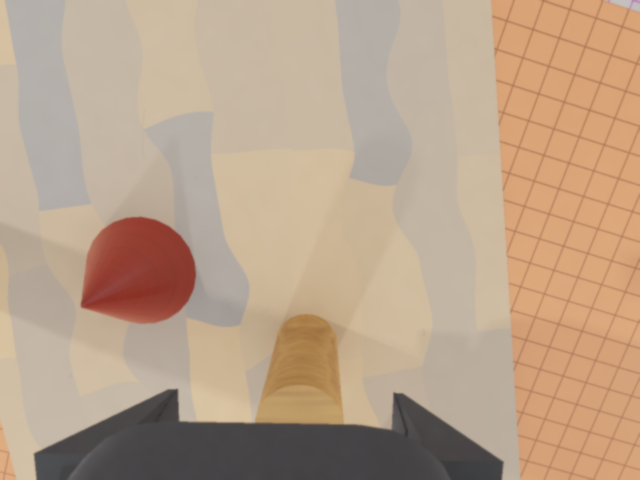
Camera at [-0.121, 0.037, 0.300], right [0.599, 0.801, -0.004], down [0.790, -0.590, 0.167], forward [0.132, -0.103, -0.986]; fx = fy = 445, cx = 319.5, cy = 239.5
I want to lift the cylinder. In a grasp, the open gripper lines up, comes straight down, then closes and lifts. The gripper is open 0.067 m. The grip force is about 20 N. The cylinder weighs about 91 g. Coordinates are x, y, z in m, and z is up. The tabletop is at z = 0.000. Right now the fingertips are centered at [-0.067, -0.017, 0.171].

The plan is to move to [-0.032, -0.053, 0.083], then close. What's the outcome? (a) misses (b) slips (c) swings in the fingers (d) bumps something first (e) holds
e

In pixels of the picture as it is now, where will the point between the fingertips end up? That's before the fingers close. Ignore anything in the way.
[286, 405]

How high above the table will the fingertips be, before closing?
0.083 m

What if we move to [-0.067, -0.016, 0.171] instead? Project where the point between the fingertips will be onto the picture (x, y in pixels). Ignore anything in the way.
[288, 406]

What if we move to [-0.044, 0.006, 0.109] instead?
[367, 343]

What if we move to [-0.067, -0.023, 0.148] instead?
[278, 382]

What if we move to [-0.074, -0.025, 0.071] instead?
[282, 305]
